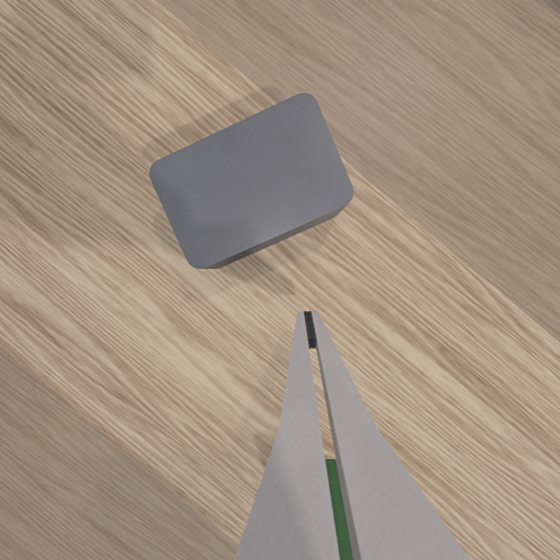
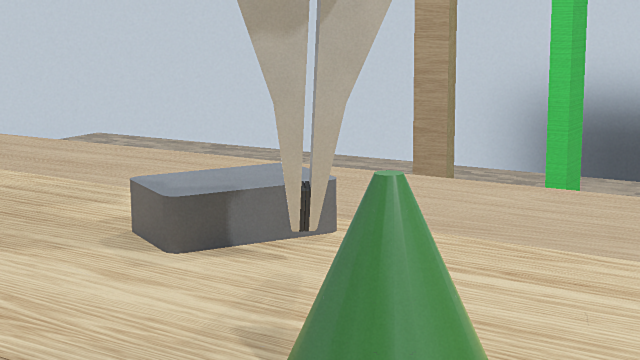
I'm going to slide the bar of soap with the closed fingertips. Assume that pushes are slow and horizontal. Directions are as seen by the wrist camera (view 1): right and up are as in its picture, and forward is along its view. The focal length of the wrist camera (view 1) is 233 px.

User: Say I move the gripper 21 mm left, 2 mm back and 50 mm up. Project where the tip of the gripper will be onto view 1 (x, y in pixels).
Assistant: (266, 219)

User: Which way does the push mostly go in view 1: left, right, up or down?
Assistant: up

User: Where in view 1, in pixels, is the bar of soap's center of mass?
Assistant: (254, 191)

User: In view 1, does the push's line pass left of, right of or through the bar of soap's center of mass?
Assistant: Through it

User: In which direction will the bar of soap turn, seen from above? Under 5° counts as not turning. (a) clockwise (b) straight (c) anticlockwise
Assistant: b

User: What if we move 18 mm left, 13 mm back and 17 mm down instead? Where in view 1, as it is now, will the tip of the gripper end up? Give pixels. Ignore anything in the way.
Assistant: (271, 357)

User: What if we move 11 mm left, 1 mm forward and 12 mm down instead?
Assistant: (286, 339)
